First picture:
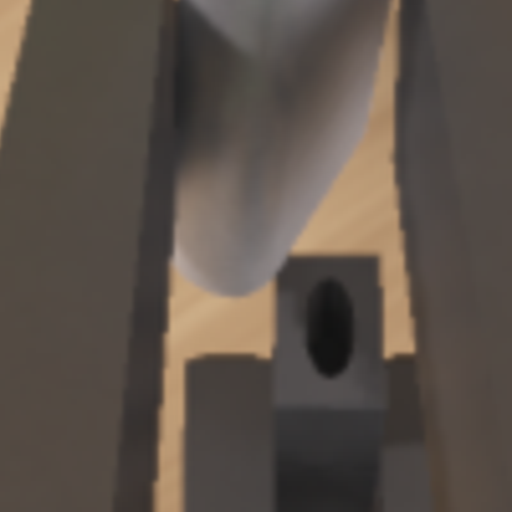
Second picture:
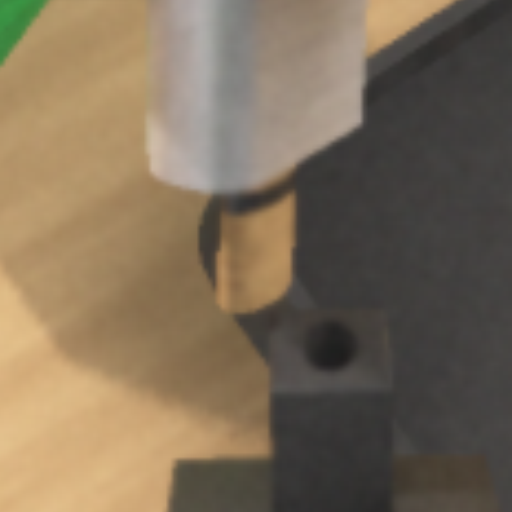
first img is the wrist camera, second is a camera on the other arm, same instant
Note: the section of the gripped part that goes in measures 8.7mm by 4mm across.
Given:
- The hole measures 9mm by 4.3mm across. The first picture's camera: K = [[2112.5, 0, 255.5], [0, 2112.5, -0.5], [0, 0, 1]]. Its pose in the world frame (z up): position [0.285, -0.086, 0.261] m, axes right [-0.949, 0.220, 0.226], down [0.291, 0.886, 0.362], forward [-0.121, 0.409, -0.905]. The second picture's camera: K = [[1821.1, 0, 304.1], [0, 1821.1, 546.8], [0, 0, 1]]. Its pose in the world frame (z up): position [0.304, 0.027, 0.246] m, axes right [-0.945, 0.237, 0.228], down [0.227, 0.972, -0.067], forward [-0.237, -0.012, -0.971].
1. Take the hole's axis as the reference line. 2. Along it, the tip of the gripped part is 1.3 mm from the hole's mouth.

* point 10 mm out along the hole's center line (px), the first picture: (333, 275)
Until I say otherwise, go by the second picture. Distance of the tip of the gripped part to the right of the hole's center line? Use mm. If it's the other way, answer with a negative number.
-5.6
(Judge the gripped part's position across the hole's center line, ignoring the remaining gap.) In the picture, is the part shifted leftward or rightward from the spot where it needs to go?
It's shifted leftward.
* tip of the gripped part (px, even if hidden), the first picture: (261, 247)
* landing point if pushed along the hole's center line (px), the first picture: (261, 254)
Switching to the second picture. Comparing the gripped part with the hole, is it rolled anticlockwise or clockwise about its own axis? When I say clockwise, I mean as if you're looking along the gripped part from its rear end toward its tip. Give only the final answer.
clockwise
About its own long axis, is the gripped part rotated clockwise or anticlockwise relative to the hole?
clockwise
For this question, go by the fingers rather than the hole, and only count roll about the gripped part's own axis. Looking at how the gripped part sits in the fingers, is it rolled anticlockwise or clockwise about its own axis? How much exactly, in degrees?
clockwise, 30°
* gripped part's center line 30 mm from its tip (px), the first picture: (283, 70)
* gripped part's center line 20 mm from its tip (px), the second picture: (261, 40)
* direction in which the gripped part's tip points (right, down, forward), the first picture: [-0.05, 0.52, 0.85]
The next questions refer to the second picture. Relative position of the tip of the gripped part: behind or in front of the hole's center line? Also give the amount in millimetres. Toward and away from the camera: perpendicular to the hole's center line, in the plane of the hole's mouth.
behind, 6.7 mm
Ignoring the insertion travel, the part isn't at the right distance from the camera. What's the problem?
It's too far from the camera.
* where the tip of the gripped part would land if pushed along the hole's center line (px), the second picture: (255, 309)
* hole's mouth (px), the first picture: (329, 327)
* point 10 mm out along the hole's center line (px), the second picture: (329, 220)
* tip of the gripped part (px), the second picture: (255, 293)
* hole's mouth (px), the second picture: (329, 345)
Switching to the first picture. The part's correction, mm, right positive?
6.0 mm
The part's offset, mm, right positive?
-6.0 mm
